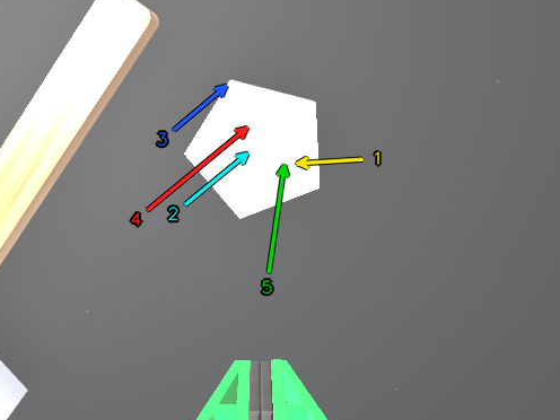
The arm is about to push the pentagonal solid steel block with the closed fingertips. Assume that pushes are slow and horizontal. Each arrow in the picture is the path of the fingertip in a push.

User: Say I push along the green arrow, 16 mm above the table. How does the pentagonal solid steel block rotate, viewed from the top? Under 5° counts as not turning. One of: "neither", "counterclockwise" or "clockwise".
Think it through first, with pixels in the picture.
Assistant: The push goes from (269, 271) to (284, 166).
In the picture, it goes mostly up.
The center of mass is at (257, 146).
The push's line passes right of the center of mass.
Pushing up, right of the center of mass, turns it counterclockwise.
Answer: counterclockwise
